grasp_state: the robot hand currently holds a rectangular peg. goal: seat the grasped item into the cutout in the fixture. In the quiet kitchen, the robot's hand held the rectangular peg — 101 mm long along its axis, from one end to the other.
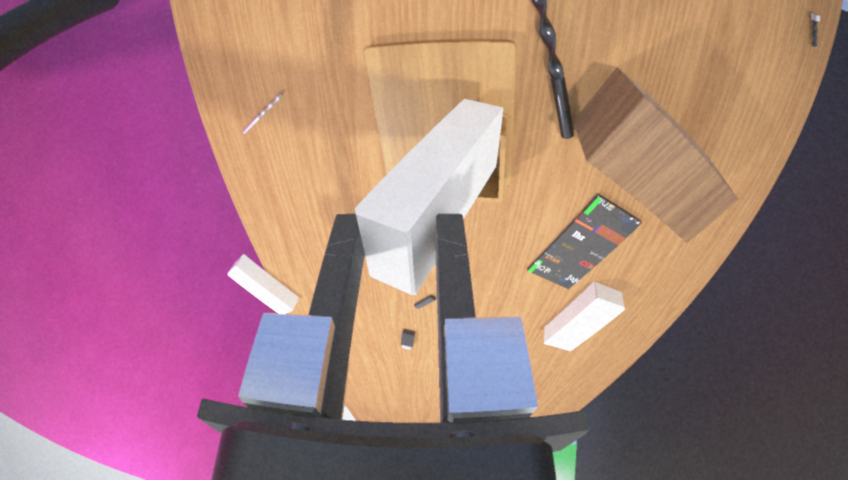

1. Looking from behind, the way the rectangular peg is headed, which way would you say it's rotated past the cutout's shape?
Clockwise.
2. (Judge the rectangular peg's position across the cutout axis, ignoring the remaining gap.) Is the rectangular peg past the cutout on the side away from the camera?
No
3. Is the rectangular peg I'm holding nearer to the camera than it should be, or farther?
It's nearer than it should be.
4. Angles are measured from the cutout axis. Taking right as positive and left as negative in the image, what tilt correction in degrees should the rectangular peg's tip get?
-15.3°
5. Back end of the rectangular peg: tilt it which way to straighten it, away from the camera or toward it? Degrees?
Toward the camera, 3.7°
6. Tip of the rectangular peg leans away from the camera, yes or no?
No
